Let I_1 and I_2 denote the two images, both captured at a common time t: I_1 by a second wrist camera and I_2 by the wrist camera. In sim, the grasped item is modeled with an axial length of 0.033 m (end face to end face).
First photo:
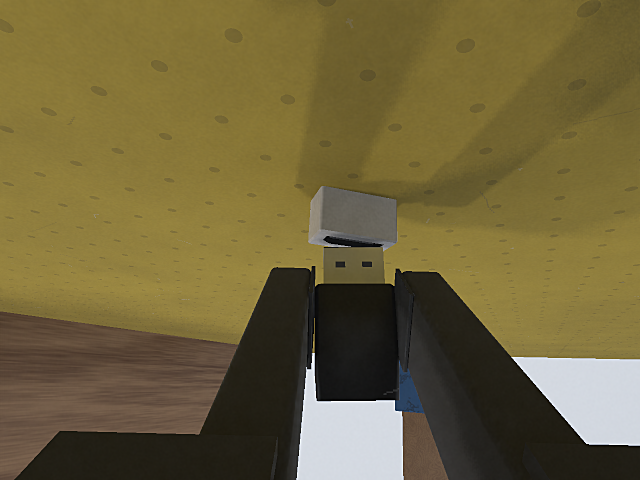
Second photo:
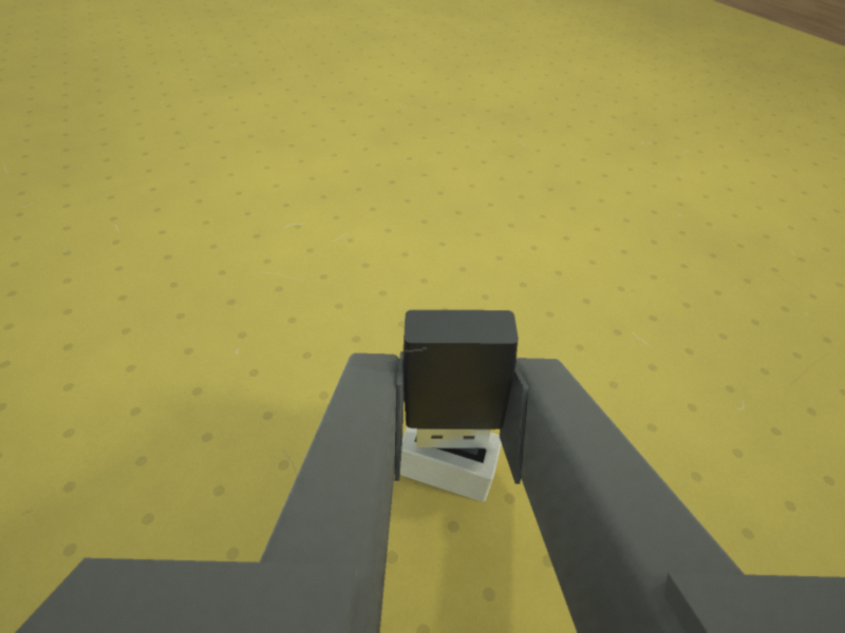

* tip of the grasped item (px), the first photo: (352, 249)
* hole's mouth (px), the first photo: (352, 243)
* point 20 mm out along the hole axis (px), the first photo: (349, 327)
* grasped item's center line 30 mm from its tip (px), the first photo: (356, 383)
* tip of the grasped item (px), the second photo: (451, 438)
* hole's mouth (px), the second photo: (451, 441)
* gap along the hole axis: 2 mm
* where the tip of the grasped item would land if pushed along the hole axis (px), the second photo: (451, 442)
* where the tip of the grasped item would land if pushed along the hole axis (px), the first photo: (352, 243)
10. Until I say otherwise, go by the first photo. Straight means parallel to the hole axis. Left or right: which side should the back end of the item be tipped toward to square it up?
Left
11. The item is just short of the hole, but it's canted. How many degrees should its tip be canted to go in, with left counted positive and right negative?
-3°
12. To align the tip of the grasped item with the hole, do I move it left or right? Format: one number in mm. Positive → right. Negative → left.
0
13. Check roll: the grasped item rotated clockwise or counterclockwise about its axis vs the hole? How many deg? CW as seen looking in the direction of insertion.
counterclockwise, 17°
